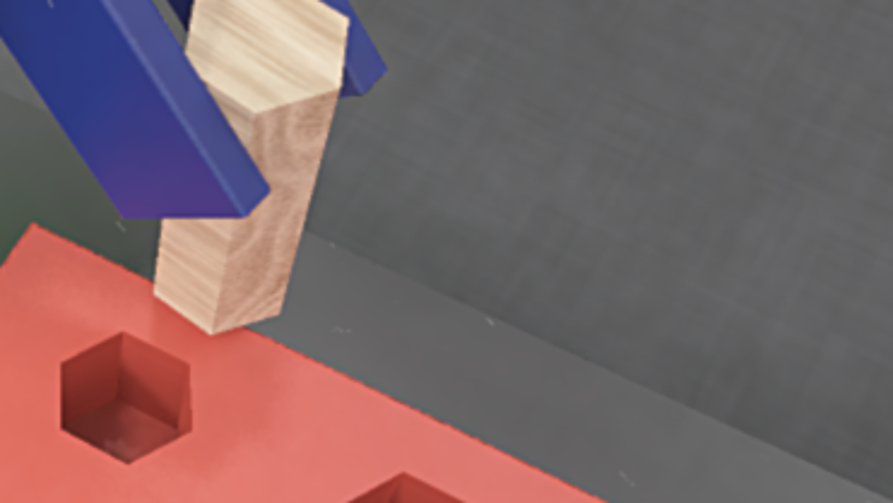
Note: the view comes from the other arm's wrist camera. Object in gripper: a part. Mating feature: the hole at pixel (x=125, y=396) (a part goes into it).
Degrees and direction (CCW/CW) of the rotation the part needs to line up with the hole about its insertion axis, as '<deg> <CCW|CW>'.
10.6 CCW
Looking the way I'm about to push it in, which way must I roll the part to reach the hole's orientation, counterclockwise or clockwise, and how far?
Counterclockwise, 10.6°.
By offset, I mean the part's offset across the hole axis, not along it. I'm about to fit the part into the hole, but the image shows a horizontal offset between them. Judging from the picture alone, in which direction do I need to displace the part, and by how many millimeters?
Left, 10 mm.
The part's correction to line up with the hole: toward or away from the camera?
Toward
